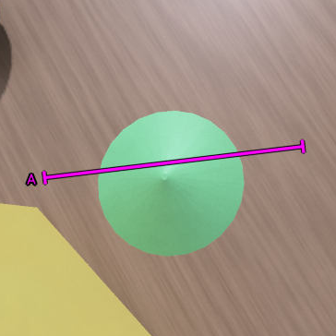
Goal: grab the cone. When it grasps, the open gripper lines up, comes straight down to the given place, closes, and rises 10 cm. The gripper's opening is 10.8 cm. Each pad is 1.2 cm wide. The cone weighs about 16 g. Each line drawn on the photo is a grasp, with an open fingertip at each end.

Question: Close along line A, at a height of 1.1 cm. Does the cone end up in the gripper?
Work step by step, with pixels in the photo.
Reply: Open fingertips: (44, 177) and (302, 146)
Way in: clear.
The fingers overlap it by 0.6 cm from their tips.
They meet a corner or a slope.
That's too steep for friction to hold.
Answer: No.
